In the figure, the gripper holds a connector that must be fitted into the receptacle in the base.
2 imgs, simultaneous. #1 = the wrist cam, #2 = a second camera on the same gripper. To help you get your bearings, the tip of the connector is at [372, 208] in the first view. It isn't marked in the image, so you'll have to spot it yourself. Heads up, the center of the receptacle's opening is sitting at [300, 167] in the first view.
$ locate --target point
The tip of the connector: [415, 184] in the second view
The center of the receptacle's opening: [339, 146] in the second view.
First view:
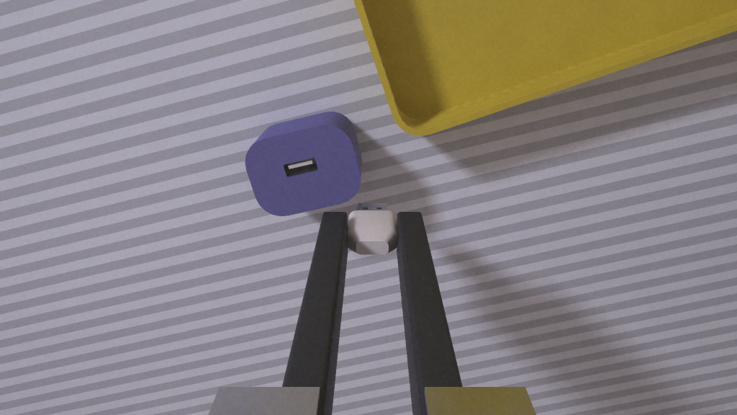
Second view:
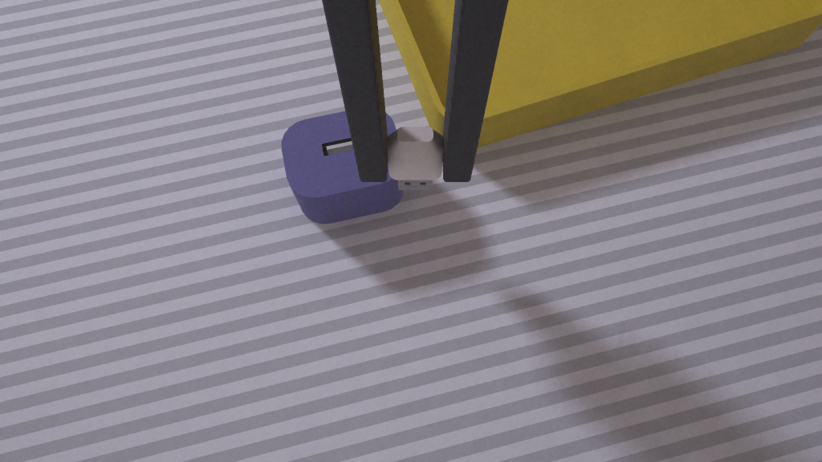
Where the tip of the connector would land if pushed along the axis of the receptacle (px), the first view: [372, 206]
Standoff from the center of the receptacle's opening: 2.1 mm
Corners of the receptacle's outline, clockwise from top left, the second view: [321, 143], [355, 136], [357, 149], [323, 156]
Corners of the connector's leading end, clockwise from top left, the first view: [357, 203], [387, 203], [387, 213], [357, 213]
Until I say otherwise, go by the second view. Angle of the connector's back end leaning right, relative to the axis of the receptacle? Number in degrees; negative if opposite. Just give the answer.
0
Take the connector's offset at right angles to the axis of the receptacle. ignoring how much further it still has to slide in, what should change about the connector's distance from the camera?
make it farther
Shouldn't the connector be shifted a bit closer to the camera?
No
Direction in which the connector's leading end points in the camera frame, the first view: [0.00, -0.35, 0.94]
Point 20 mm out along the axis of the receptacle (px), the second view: [332, 118]
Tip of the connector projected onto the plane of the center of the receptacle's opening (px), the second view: [415, 186]
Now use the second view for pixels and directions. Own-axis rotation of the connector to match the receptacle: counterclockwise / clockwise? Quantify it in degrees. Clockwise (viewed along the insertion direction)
13° counterclockwise
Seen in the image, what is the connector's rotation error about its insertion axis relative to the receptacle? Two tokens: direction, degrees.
clockwise 13
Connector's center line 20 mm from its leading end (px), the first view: [372, 228]
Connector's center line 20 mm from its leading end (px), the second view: [415, 158]
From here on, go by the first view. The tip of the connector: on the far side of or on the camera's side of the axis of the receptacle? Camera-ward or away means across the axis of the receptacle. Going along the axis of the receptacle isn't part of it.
Far side
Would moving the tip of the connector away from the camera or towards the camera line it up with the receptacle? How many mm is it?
10.2 mm towards
